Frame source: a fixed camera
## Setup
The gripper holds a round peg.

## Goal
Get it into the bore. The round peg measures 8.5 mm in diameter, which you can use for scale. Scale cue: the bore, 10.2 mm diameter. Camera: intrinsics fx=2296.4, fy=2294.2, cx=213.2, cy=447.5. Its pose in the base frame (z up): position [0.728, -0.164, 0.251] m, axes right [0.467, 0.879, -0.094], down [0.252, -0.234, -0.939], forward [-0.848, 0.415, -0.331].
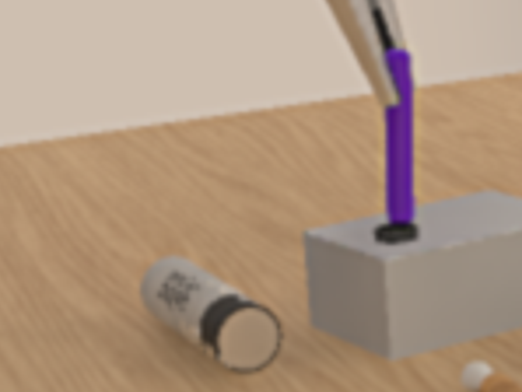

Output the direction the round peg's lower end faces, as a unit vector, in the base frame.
[-0.04, -0.03, -1.00]
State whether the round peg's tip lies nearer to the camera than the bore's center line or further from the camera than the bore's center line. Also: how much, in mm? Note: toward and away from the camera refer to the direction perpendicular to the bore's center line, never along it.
Can't tell exactly from this view: somewhere between 7 mm nearer and 12 mm further. A closer look or another angle would help.
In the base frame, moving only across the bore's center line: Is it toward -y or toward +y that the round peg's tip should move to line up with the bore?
-y
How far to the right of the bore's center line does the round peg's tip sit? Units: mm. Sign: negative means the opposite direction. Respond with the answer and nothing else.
1
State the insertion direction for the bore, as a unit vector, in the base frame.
[0.00, 0.00, -1.00]
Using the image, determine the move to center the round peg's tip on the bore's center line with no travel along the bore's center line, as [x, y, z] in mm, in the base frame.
[2.9, -3.5, 0.0]
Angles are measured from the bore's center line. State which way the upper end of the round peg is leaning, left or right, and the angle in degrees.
Right, 3 degrees
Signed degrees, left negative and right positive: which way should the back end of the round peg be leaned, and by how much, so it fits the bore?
-3°
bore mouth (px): [395, 227]
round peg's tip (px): [400, 222]
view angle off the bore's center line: 76°
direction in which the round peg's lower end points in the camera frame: [0.05, 0.94, 0.35]
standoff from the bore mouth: 0 mm
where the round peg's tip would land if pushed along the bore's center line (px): [400, 223]
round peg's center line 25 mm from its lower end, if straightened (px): [394, 141]
